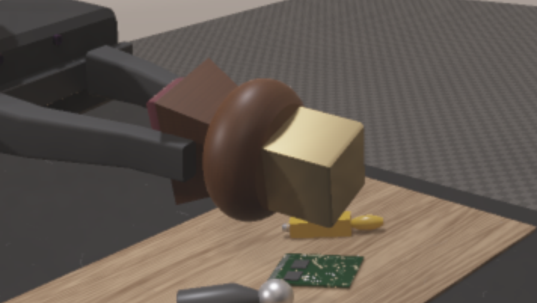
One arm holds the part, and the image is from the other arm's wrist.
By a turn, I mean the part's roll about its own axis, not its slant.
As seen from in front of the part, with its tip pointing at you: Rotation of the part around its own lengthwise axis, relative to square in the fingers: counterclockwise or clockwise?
counterclockwise
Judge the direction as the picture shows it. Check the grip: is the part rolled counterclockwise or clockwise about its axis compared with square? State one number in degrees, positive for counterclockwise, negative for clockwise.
14
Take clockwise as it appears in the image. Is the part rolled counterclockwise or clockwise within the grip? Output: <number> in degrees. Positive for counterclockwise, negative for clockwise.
14
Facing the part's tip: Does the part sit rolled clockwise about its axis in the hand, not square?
no
